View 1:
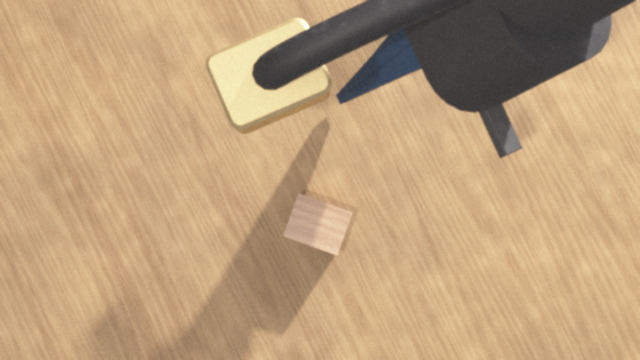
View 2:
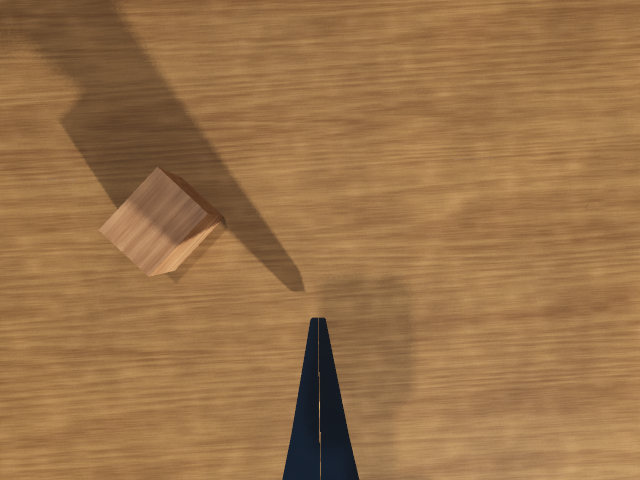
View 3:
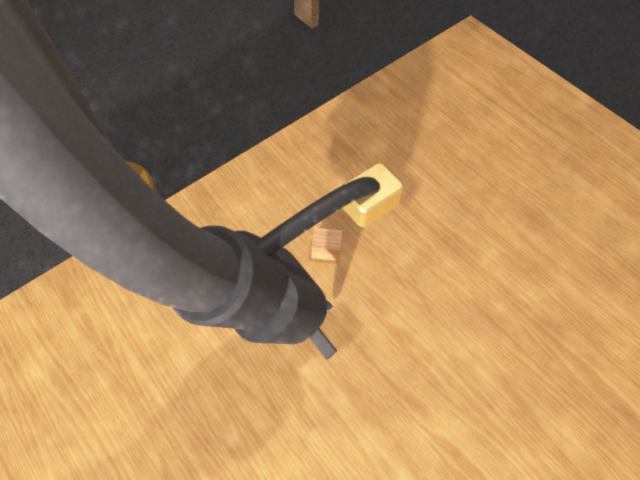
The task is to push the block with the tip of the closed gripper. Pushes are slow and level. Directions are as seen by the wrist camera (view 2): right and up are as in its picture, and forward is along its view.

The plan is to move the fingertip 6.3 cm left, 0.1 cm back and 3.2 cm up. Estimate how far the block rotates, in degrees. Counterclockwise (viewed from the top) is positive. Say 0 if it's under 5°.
-36

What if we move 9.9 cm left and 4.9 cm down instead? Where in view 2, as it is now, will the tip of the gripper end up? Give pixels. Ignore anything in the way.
(67, 444)
